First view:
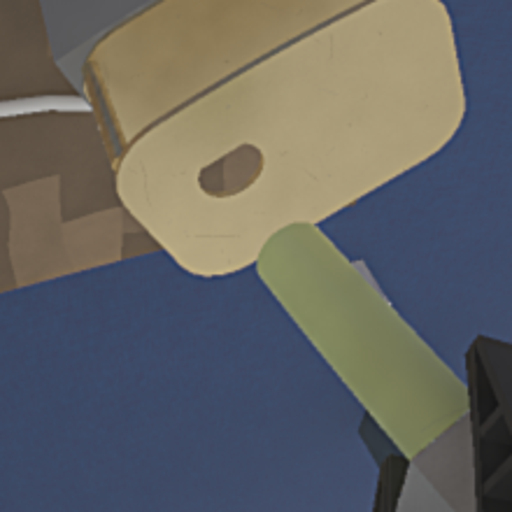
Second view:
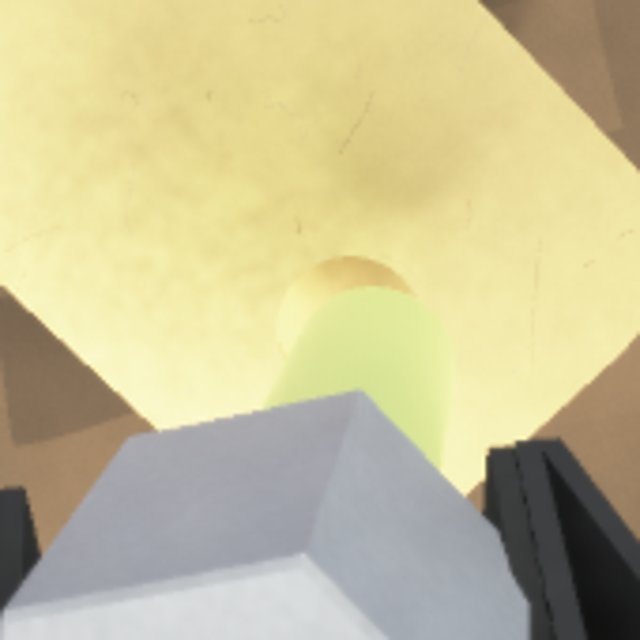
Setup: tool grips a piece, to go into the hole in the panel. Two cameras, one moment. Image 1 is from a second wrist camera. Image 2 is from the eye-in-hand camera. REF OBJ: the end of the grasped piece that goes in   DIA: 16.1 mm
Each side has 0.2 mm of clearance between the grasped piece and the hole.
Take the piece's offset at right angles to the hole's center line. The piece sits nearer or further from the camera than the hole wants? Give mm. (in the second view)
Nearer, 3.5 mm.
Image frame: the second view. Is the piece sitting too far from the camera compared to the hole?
No
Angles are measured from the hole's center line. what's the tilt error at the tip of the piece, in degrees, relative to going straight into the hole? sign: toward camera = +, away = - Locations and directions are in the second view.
-5°
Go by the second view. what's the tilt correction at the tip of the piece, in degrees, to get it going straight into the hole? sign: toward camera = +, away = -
+5°
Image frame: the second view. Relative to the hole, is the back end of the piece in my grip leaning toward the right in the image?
No
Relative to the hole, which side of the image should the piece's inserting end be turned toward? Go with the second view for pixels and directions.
Left
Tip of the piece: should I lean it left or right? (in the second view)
Left.
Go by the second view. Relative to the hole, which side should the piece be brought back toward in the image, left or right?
Left
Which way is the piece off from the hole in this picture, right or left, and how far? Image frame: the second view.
Right, 1.3 mm
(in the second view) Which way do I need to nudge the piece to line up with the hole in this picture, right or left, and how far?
Left, 1.3 mm
